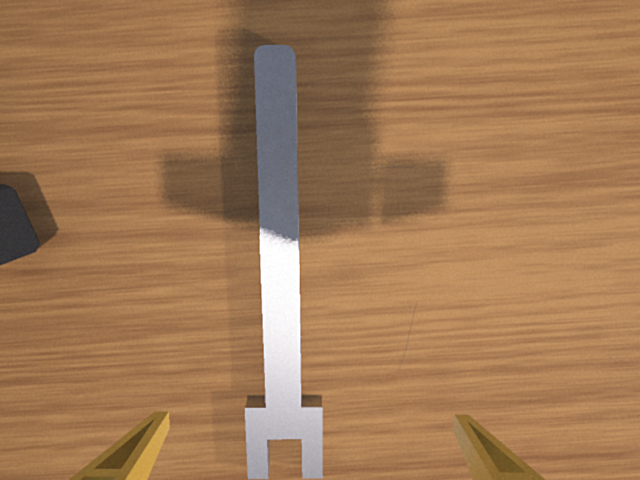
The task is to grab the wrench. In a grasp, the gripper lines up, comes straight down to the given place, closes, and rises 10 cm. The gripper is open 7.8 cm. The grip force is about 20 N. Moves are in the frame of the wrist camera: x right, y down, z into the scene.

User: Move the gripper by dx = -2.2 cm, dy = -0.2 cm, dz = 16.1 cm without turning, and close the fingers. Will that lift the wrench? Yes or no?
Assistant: Yes

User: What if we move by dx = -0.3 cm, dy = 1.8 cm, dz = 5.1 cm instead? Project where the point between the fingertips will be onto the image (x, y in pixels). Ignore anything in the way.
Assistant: (306, 418)

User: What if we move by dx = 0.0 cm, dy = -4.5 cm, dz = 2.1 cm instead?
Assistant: (313, 256)

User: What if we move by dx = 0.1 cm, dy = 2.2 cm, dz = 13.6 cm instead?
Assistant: (318, 370)

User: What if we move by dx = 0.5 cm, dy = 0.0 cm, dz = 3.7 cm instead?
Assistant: (327, 381)

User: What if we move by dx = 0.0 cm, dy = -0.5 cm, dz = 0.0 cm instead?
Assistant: (311, 403)

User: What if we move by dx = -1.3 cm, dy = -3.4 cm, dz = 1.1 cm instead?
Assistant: (268, 292)

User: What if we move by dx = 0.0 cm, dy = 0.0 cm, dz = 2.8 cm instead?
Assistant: (313, 389)
